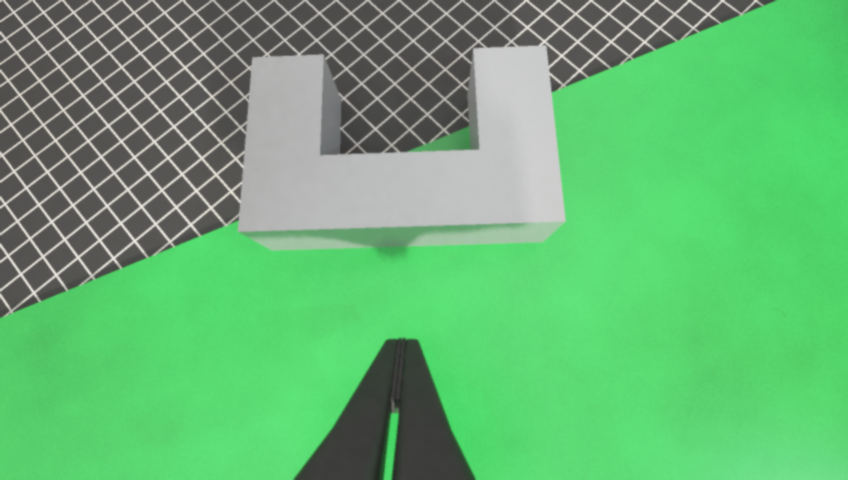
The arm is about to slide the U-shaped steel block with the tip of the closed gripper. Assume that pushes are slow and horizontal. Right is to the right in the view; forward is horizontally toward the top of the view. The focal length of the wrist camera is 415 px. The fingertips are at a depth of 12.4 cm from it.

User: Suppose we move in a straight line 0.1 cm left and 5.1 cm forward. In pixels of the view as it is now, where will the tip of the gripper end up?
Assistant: (401, 183)

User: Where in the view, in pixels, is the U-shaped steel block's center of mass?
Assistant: (402, 167)

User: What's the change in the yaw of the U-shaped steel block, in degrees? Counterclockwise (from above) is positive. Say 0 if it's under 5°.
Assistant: 0
